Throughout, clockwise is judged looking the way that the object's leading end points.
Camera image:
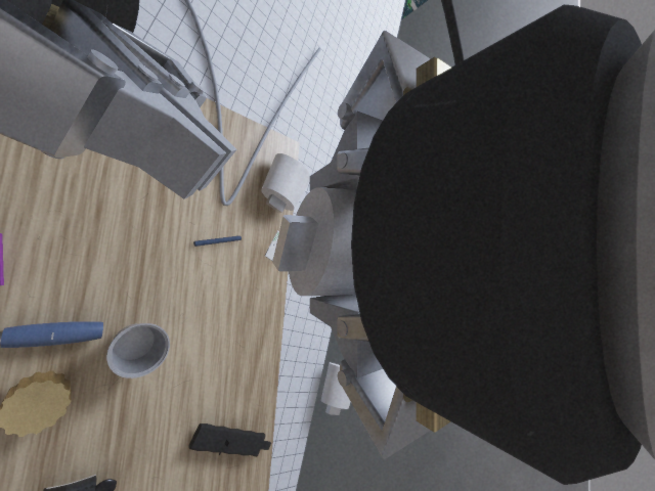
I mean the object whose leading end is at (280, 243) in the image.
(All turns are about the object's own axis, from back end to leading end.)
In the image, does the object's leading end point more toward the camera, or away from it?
toward

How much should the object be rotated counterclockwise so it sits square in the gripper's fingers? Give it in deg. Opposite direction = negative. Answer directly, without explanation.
-27.7

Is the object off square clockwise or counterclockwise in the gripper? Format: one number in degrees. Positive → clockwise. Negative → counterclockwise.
-27.7
